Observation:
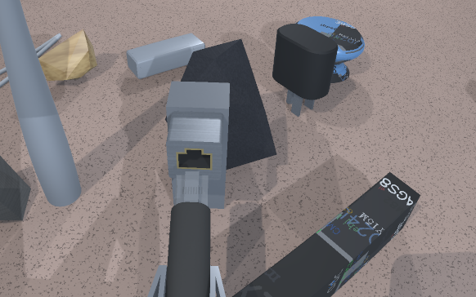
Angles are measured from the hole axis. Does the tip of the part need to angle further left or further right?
Further right
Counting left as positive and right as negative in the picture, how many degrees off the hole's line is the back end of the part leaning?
-3.1°
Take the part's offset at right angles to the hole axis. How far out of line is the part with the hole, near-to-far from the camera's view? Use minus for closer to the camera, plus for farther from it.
+1.4 mm
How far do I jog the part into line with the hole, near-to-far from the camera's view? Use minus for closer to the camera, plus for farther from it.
-1.4 mm
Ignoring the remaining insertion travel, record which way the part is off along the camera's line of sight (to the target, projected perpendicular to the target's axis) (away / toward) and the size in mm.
Away, 1.4 mm
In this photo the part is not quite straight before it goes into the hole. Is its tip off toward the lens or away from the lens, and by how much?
Toward the lens, 4.0°
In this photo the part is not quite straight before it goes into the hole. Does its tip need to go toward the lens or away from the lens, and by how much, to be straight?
Away from the lens, 4.0°
